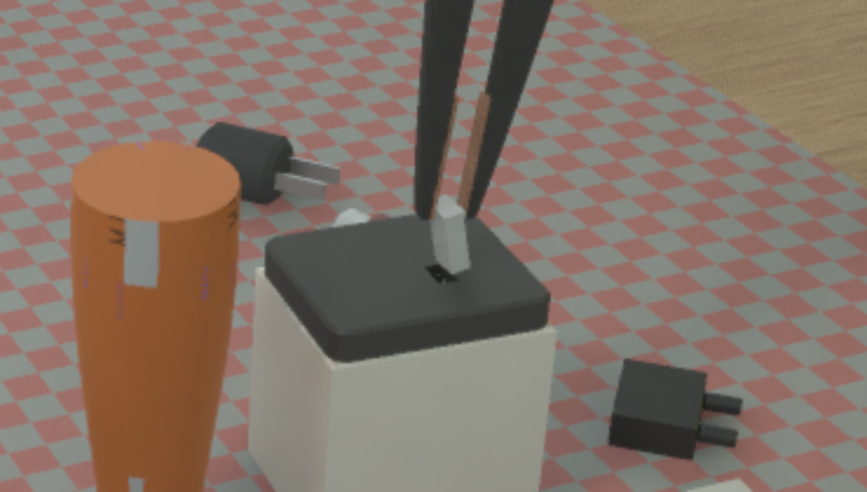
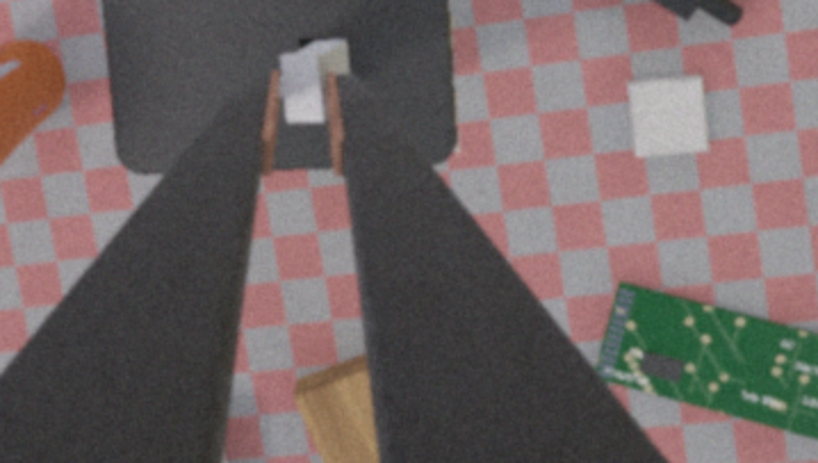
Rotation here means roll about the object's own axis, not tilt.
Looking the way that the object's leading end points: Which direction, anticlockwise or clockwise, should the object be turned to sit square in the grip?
Clockwise
